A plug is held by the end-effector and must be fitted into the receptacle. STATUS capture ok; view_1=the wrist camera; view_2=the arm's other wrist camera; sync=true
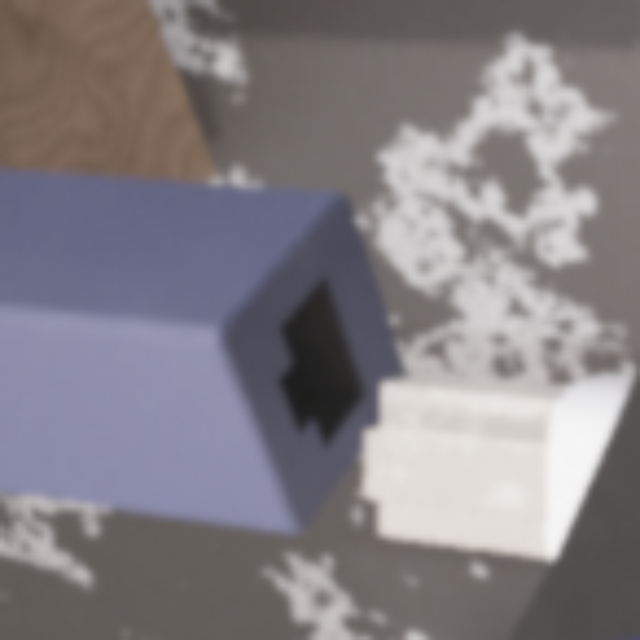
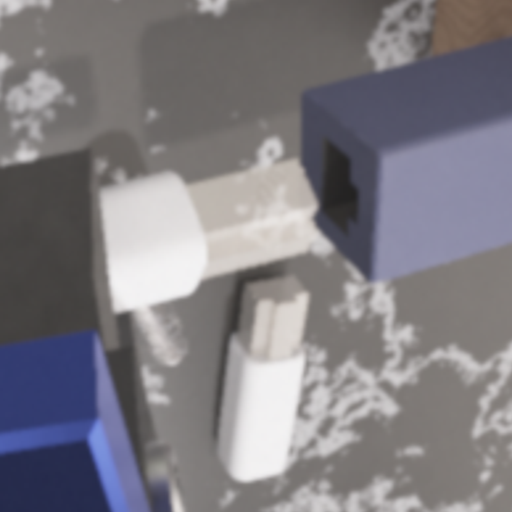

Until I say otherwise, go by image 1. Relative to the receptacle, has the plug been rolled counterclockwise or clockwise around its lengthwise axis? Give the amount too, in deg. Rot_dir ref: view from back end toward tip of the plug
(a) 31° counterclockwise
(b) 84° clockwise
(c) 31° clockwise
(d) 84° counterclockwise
c
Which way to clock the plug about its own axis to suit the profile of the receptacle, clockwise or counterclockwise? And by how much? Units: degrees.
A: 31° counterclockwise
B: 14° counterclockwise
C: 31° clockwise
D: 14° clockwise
A
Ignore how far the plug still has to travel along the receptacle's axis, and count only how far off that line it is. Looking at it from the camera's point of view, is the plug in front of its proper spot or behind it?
front
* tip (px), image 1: (400, 452)
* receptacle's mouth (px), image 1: (325, 362)
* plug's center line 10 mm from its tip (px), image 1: (519, 465)
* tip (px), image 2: (296, 203)
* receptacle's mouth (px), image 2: (335, 186)
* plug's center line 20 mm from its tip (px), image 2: (145, 241)
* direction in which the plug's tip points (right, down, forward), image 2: [0.96, -0.23, 0.17]
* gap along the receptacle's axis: 8.8 mm
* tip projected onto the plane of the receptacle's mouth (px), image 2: (359, 185)
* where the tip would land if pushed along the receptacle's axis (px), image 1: (302, 440)
